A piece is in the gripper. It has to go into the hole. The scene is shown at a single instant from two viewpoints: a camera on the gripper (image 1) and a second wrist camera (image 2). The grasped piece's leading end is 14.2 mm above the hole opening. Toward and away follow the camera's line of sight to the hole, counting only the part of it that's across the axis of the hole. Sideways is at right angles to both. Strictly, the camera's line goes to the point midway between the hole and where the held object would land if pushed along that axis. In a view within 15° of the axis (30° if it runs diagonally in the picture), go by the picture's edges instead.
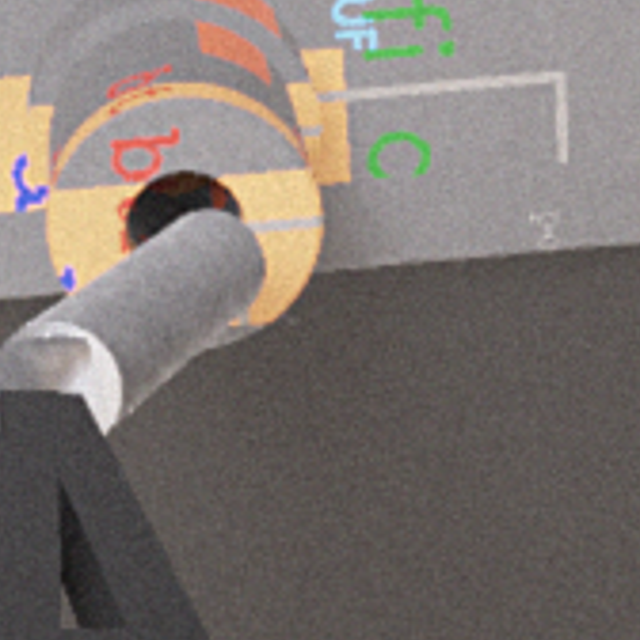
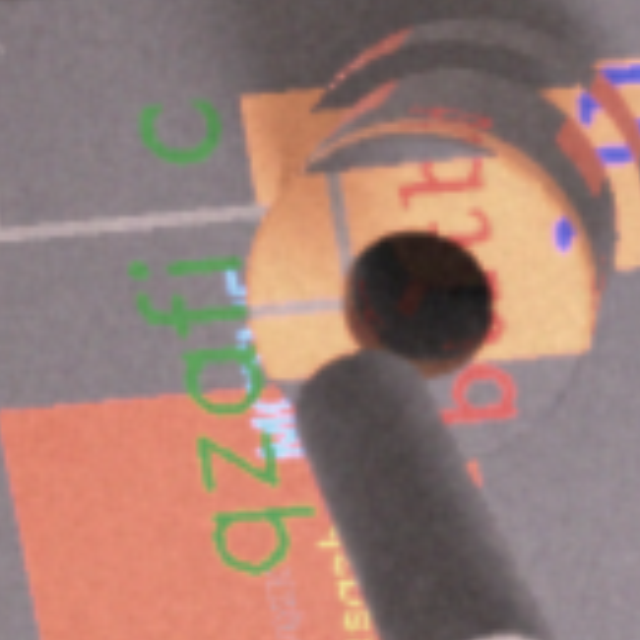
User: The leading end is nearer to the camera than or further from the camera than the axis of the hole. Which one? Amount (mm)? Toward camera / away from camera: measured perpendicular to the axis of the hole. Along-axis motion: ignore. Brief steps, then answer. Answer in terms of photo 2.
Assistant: Photo 2: leading end at x=360, y=408, hole at x=418, y=304
Photo 1: leading end at x=215, y=262, hole at x=184, y=227
Let g be the gap along the axis, d the offset away from photo 2's camera, and s the offset to the right in photo 2
s ≈ 0.0 mm
In photo 2 it looks 7.1 mm out along the axis: 0.29 g + 0.96 d = 7.1
In photo 1 it looks 2.9 mm out along the axis: 0.36 g - 0.73 d - 0.58 s = 2.9
Solving: g = 14.3 mm, d = 3.1 mm
=> further, 3.1 mm

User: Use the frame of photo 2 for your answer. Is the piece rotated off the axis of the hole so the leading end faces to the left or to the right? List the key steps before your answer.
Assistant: Leading end at x=360, y=408
20 mm back along its center line: x=428, y=560
If it were straight, that would be at x=301, y=514
The difference has a component of 133.5 px to the right
At about 18.85 px/mm, that's 133.5 / 18.85 = 7.1 mm
Its back end leans asin(7.1 / 20) = 21° that way, so its leading end points to the left
=> left

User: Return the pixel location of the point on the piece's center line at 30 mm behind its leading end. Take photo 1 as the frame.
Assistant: x=89, y=360

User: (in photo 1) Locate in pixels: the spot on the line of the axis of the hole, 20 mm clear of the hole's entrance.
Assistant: x=197, y=326

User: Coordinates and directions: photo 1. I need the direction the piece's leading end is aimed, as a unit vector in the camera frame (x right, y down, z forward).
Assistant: [0.32, -0.17, 0.93]

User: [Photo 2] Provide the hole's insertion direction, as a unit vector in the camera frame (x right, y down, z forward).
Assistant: [0.00, -0.34, 0.94]

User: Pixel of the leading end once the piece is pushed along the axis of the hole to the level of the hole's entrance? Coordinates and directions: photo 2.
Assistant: x=395, y=345

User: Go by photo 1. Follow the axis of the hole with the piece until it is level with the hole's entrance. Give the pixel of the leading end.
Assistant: x=205, y=196

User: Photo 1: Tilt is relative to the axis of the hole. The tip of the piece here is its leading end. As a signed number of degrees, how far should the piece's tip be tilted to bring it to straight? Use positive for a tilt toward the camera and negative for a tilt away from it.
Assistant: +12°

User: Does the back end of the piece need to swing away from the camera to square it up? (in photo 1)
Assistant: Yes
